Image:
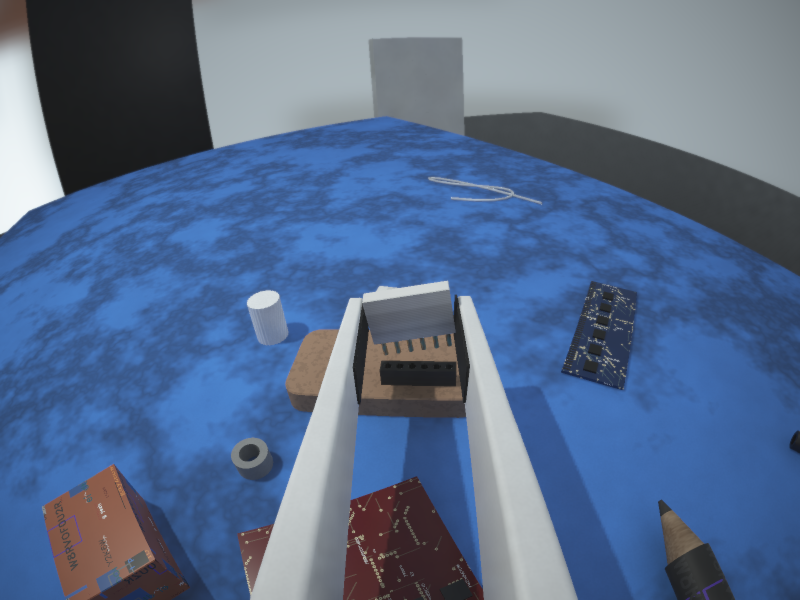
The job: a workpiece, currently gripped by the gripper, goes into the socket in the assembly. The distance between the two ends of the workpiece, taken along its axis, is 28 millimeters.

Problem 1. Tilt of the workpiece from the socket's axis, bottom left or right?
Right

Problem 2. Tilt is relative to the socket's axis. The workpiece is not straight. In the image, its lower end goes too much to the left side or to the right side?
right

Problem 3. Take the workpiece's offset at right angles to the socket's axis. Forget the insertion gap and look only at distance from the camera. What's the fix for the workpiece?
Move it away from the camera.

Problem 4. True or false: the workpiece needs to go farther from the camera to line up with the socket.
True

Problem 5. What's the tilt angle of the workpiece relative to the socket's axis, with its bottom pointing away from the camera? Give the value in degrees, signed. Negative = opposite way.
0

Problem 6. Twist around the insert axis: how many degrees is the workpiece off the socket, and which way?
5°, counterclockwise

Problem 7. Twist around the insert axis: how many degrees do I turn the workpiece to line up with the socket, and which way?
5°, clockwise
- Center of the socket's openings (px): (418, 366)
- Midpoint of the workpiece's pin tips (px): (417, 349)
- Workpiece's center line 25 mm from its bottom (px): (406, 297)
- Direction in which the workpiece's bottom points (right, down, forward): [0.19, 0.82, 0.54]
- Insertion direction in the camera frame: [0.06, 0.84, 0.55]
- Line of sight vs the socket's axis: 48°
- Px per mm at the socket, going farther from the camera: 1.6
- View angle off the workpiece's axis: 50°
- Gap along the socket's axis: 1.05 cm
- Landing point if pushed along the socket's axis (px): (418, 368)
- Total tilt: 7°
